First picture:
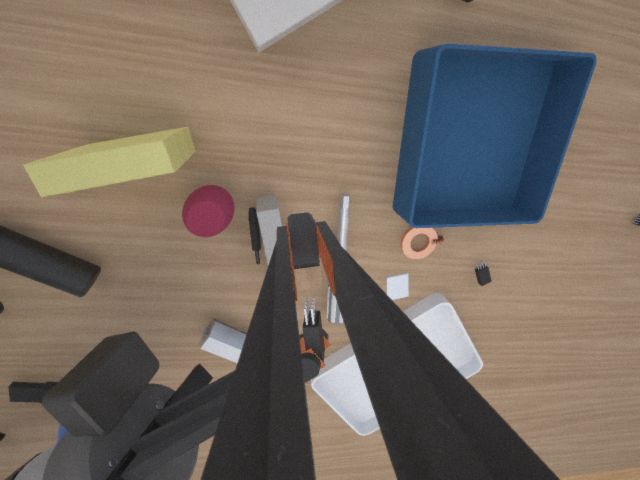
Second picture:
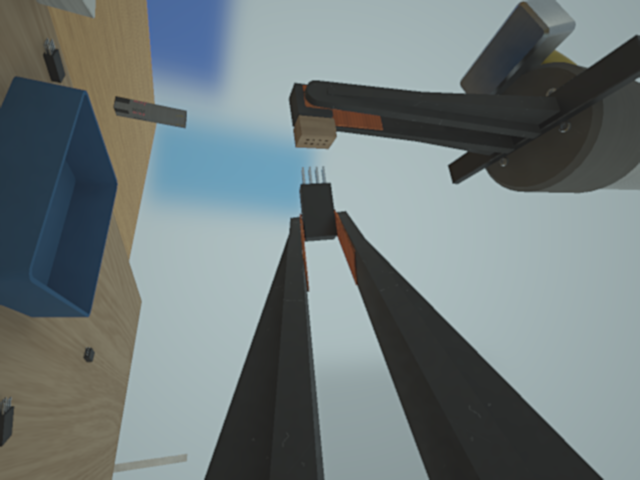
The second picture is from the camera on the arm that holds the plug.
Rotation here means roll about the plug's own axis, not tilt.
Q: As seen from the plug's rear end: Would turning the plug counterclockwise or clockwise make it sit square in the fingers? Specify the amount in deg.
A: 7.9° counterclockwise
